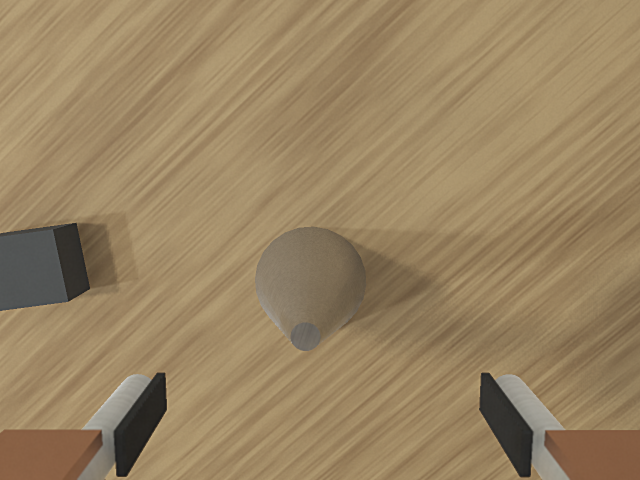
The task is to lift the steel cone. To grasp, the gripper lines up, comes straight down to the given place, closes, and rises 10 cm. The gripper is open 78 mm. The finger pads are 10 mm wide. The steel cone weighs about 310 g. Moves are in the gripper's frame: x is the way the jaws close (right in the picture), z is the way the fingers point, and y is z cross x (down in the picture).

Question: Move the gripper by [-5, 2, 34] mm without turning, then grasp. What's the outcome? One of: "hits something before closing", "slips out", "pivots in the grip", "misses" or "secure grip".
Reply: slips out

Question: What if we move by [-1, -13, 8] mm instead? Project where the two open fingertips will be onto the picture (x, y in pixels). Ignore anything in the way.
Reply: [167, 331] and [468, 331]

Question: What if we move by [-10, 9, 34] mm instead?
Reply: [164, 371] and [414, 371]

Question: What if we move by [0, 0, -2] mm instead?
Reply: [165, 393] and [481, 393]

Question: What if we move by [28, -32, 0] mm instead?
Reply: [277, 263] and [602, 263]

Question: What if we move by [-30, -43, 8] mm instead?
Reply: [48, 216] and [357, 216]

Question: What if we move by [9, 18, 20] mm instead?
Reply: [218, 421] and [487, 421]

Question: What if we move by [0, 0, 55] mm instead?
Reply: [210, 323] and [435, 323]

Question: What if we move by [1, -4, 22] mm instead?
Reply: [190, 344] and [461, 344]
